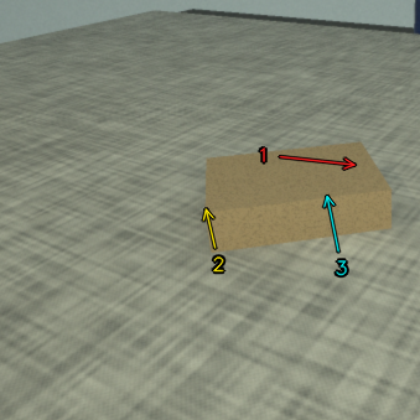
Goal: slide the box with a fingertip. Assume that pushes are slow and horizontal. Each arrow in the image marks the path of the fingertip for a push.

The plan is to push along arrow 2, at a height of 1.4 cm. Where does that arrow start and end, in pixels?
From (215, 248) to (206, 209)

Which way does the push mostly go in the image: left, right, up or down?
up

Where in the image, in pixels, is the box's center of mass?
(294, 191)

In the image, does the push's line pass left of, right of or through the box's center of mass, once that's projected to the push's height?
Left of it

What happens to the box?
It slides, and turns clockwise by about 25° (seen from above).
